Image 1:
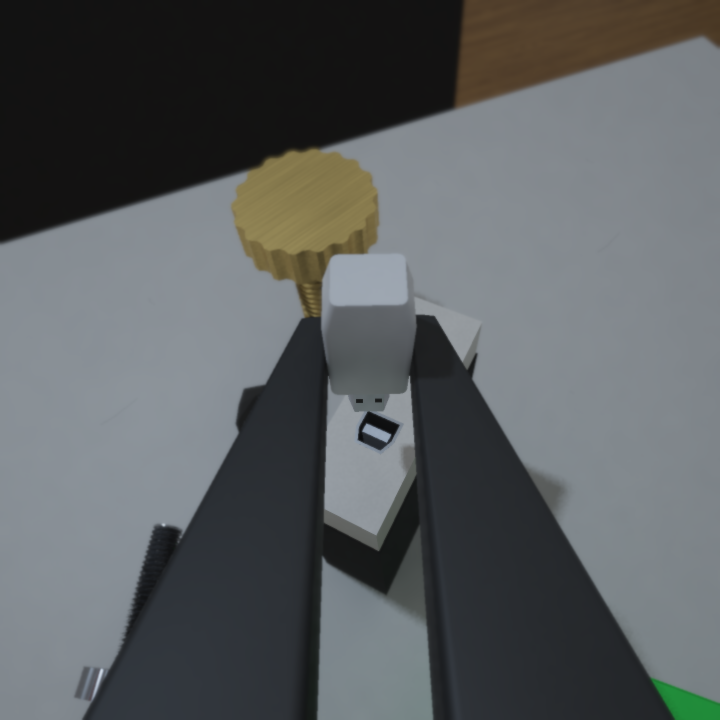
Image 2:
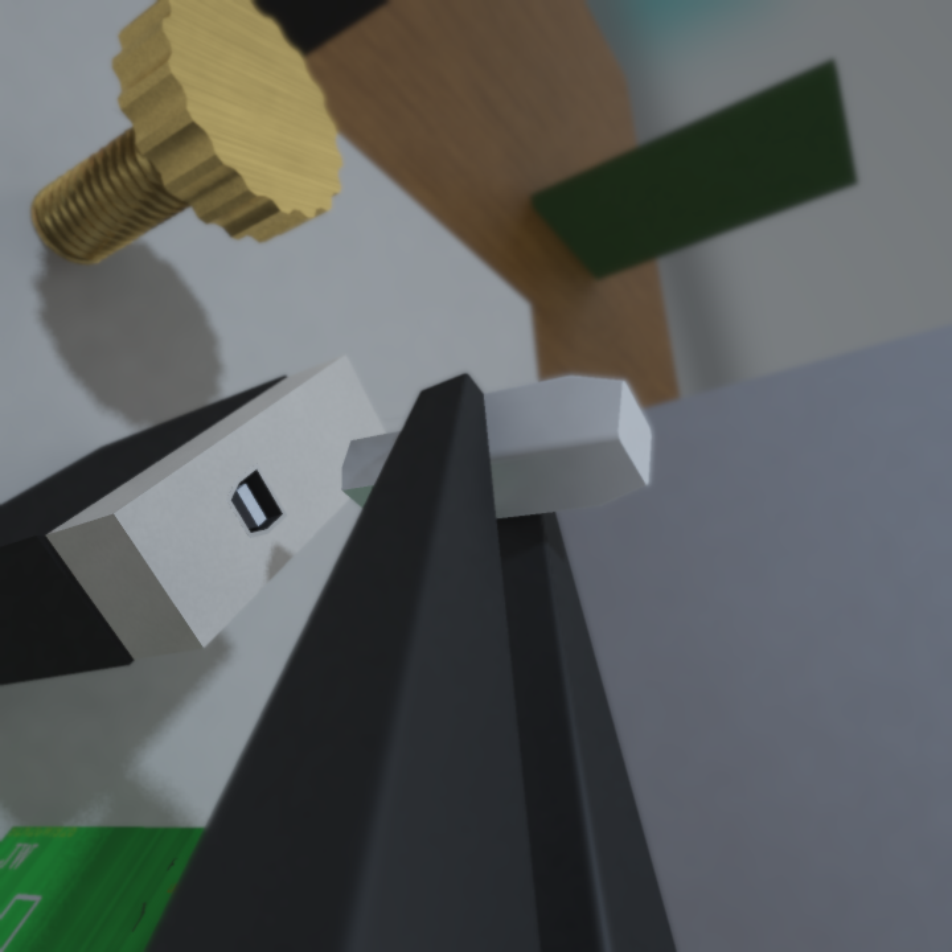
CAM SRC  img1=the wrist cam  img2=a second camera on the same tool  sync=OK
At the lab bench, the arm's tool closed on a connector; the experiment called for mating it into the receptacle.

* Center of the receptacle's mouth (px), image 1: (376, 431)
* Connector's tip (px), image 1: (368, 394)
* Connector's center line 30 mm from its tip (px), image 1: (368, 314)
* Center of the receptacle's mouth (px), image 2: (255, 503)
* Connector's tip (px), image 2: (359, 478)
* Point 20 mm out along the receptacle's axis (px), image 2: (357, 474)
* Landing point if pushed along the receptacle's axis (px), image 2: (249, 509)
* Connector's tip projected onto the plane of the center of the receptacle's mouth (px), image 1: (373, 437)
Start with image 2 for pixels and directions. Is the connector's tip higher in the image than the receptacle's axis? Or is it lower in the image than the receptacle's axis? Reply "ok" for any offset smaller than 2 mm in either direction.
ok
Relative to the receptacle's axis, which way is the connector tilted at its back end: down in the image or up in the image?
Down
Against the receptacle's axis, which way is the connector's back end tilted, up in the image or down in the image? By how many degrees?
Down, 5 degrees
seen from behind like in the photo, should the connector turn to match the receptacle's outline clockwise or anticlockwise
clockwise
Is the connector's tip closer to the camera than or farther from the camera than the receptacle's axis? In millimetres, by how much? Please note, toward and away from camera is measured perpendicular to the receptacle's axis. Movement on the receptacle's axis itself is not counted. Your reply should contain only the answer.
Closer, 1.5 mm
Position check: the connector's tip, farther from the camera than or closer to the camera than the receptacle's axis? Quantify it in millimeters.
Closer, 1.5 mm
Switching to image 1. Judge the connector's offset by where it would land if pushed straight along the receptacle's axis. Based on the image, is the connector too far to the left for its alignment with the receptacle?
Yes
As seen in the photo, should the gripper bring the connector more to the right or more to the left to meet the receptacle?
It should bring it more to the right.
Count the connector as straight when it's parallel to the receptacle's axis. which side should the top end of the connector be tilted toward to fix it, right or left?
left
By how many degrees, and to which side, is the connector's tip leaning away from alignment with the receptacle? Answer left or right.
2 degrees, left
